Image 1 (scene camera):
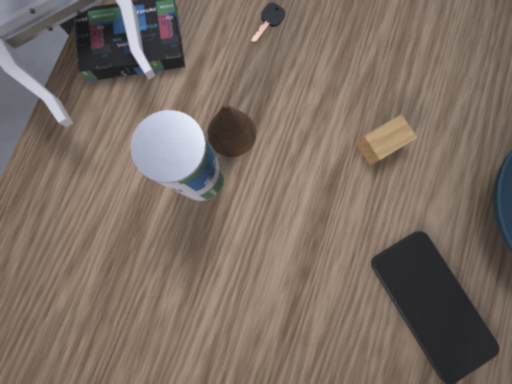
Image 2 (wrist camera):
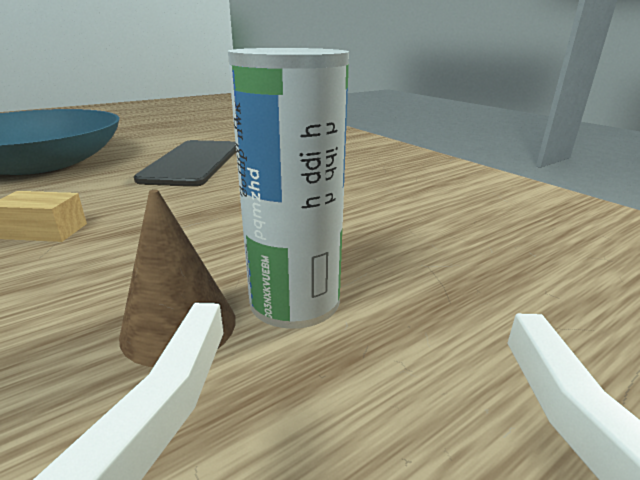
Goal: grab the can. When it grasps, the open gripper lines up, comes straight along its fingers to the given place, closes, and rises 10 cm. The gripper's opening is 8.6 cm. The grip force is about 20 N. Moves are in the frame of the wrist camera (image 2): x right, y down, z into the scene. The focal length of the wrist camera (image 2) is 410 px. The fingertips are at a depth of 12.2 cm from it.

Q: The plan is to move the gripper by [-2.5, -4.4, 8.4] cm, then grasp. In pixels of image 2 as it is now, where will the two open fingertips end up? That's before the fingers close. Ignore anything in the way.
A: [212, 201] and [382, 205]

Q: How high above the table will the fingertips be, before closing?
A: 6.5 cm

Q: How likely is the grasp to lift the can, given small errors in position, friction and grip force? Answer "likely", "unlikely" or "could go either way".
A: likely

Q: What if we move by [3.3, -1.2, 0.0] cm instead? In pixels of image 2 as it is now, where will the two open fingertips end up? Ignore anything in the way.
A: [332, 278] and [624, 287]

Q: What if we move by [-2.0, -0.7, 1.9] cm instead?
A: [175, 289] and [425, 297]

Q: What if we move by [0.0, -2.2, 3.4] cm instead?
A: [243, 244] and [468, 251]

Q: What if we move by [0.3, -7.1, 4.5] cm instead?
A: [255, 124] and [466, 128]

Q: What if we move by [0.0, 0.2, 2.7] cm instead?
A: [239, 310] and [475, 317]

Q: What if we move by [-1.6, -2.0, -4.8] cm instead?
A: [70, 259] and [543, 273]

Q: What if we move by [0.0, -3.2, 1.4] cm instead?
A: [231, 215] and [491, 222]

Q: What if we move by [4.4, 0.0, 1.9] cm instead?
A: [360, 308] and [612, 317]
